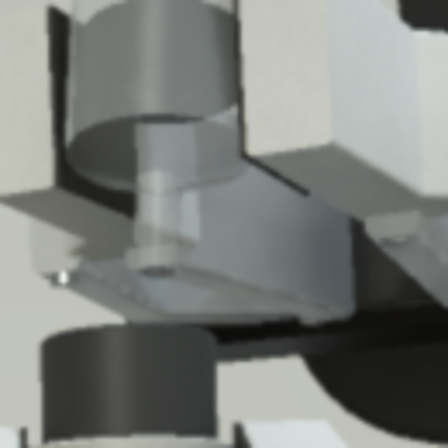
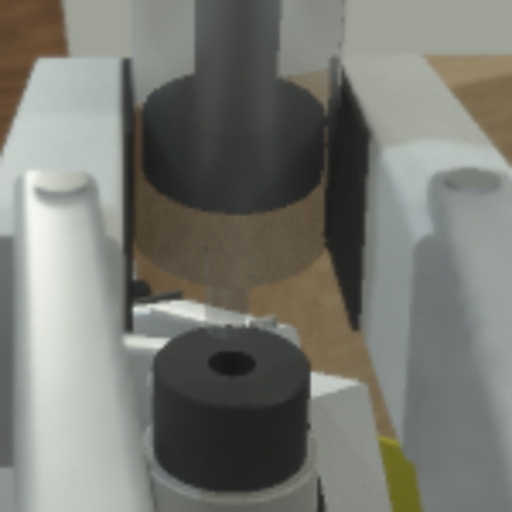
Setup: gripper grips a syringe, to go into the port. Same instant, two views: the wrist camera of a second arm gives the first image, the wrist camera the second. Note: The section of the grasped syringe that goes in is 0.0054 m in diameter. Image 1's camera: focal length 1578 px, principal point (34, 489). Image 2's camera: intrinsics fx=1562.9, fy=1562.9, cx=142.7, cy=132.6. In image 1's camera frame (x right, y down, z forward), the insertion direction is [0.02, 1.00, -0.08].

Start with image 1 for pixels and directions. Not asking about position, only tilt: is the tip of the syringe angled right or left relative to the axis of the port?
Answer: Left

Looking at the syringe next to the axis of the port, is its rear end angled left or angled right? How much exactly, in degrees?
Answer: 3.0° right

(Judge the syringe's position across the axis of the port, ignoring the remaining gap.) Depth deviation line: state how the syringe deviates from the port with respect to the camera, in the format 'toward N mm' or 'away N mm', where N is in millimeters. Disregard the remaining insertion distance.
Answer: away 5.1 mm

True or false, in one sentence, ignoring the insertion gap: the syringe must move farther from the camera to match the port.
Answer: False, it must not move farther from the camera.

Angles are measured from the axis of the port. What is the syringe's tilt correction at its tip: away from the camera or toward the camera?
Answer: The tip needs 7.7° away from the camera.

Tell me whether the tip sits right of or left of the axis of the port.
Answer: Right
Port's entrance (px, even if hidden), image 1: (127, 339)
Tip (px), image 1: (156, 272)
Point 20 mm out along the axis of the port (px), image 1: (122, 158)
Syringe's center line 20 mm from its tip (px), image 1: (161, 106)
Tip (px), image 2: (225, 328)
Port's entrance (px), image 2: (231, 363)
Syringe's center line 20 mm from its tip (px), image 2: (231, 182)
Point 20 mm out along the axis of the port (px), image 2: (235, 213)
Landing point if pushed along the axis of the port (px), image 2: (224, 390)
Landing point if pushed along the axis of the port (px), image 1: (158, 346)

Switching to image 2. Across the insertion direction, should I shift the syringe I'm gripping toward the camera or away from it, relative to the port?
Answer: I should shift it away from the camera.

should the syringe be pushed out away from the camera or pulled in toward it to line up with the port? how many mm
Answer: pushed out away from the camera, 6.1 mm
